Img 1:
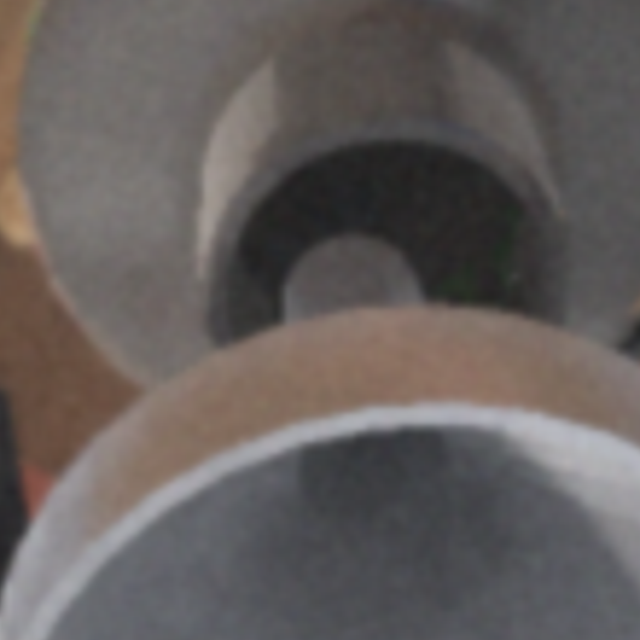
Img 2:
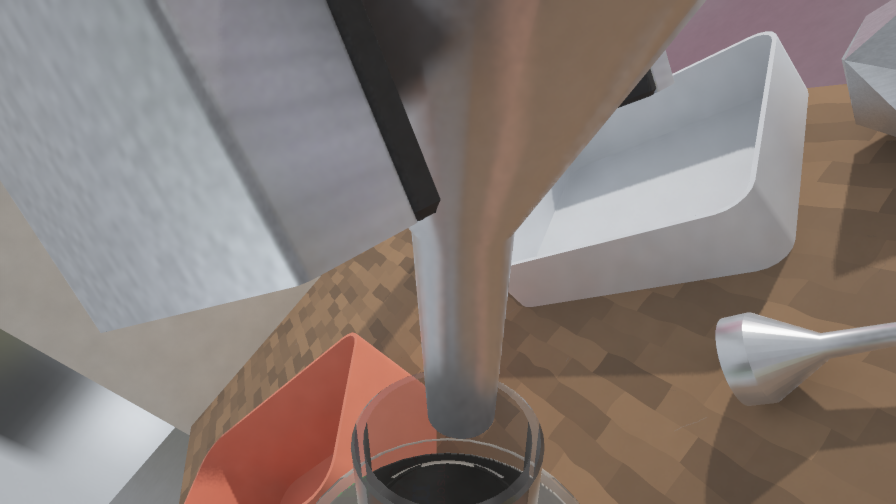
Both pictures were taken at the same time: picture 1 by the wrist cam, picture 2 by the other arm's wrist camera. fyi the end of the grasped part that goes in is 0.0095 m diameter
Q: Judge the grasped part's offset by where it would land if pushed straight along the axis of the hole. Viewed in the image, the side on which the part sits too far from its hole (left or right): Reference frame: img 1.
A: Left
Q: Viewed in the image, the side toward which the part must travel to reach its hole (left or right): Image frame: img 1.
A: Right
